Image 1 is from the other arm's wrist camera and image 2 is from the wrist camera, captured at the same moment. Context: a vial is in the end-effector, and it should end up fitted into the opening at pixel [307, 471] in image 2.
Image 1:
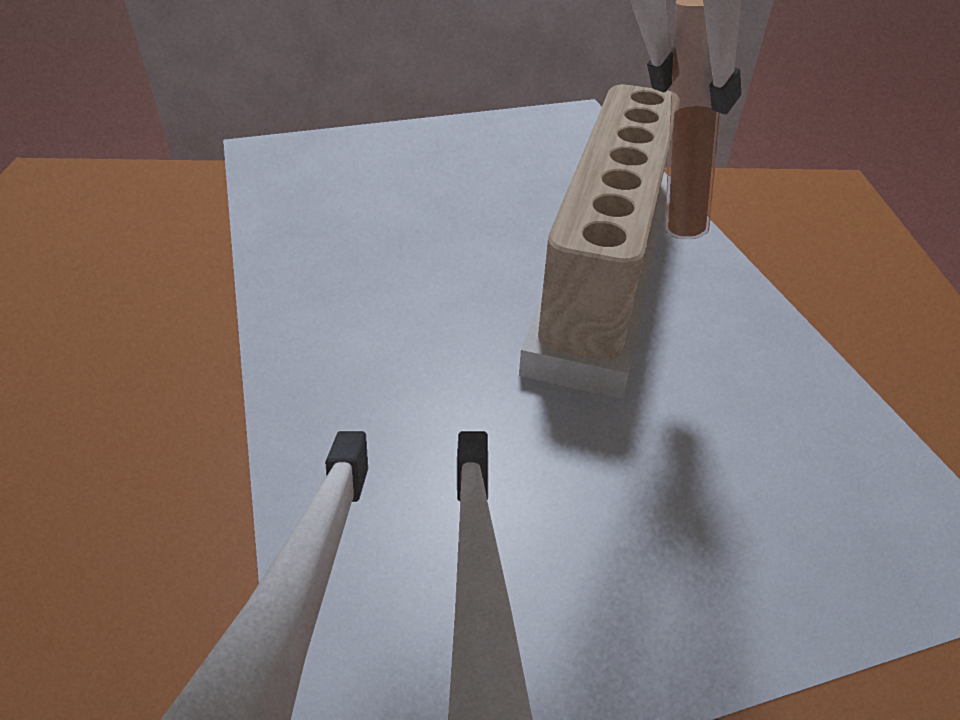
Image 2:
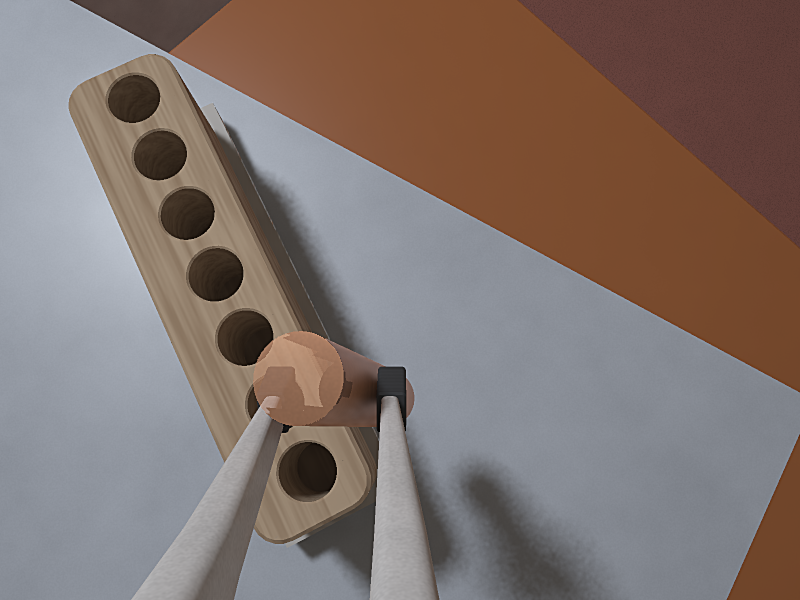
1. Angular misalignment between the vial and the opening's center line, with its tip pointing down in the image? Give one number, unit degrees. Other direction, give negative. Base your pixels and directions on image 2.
0
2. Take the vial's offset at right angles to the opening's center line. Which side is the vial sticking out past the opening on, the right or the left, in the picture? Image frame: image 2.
right
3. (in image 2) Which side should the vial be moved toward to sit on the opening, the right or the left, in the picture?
left
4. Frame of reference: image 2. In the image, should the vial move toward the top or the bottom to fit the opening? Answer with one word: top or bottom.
bottom
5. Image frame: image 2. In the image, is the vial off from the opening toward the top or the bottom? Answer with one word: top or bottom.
top
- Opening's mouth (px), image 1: x=604, y=233
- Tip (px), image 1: x=686, y=230
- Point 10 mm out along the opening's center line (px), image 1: x=607, y=215
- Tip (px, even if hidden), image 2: x=386, y=398
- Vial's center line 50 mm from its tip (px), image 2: x=353, y=390
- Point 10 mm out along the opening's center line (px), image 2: x=303, y=473
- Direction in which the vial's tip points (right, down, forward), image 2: [0.17, 0.19, 0.97]
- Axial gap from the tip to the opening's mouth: 3.2 mm
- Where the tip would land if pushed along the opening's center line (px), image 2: x=387, y=398
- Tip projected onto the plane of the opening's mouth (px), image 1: x=685, y=236
